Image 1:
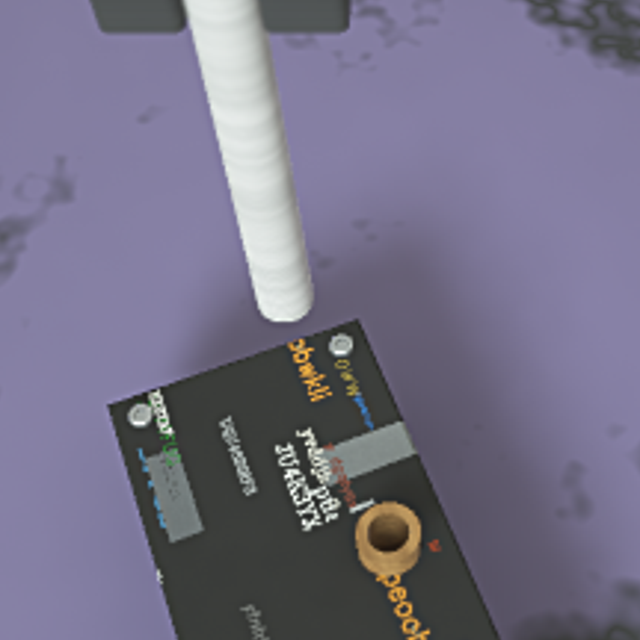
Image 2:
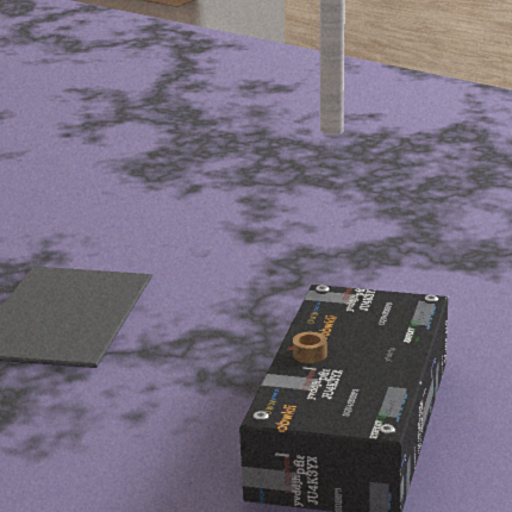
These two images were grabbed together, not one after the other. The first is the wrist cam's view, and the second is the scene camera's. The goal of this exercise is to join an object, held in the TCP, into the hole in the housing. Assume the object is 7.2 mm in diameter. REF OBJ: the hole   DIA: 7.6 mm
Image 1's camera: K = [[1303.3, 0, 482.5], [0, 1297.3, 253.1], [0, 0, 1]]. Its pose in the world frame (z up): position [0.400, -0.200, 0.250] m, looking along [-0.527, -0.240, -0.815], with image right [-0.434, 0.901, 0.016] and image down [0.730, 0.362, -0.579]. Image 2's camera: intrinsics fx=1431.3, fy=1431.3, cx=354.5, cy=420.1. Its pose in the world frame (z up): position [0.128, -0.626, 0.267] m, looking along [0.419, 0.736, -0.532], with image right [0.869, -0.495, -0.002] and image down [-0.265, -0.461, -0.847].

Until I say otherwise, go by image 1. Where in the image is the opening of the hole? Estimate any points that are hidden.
(388,532)
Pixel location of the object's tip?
(285,298)
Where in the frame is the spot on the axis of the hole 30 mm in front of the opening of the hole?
(379,455)
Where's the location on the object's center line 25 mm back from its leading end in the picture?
(261,181)
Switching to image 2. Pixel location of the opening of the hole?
(309,339)
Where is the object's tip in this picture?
(331,130)
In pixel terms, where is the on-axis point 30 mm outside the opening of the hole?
(307,258)
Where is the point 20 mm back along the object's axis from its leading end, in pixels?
(332,66)
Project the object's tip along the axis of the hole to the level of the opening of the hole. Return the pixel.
(334,347)
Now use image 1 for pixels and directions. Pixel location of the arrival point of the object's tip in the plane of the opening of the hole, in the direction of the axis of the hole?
(332,534)
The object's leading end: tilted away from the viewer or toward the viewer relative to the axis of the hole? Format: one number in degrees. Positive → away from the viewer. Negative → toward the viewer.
1.7
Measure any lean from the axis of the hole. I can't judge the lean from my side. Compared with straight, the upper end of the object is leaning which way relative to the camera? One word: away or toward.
toward
